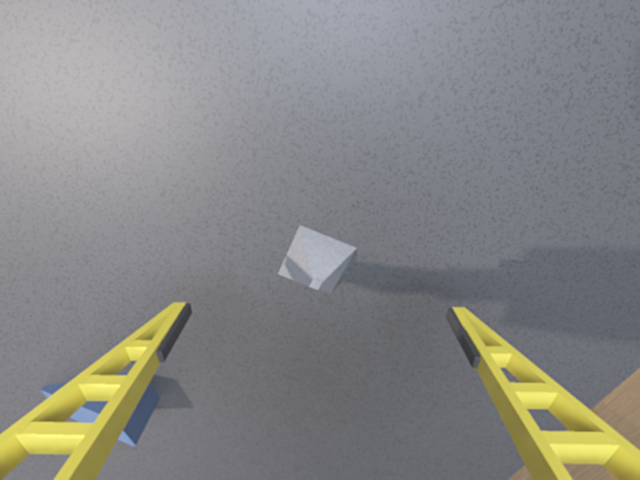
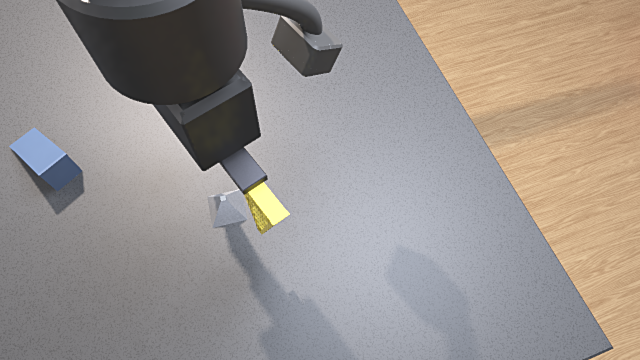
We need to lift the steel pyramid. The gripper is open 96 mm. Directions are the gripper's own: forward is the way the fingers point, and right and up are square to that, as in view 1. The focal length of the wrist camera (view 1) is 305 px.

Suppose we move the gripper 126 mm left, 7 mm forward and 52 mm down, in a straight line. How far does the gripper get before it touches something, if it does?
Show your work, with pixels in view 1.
Path of the gripper's tip: (319, 309) to (53, 380)
Height above the table: 46 mm to 38 mm
Nothing is in the way.
Answer: All the way

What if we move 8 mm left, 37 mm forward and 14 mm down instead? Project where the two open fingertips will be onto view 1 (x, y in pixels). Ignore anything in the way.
(207, 282) and (397, 285)

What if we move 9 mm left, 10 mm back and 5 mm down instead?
(158, 336) and (429, 341)

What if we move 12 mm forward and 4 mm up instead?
(201, 279) and (437, 284)
